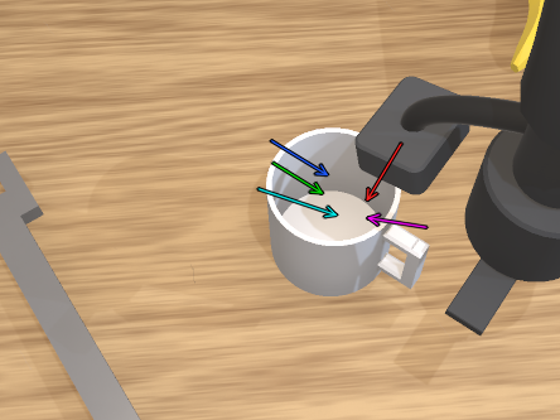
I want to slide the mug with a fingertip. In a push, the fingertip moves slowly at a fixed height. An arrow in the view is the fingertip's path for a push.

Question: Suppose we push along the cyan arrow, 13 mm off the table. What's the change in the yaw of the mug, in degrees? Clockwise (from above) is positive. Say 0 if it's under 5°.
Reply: 12
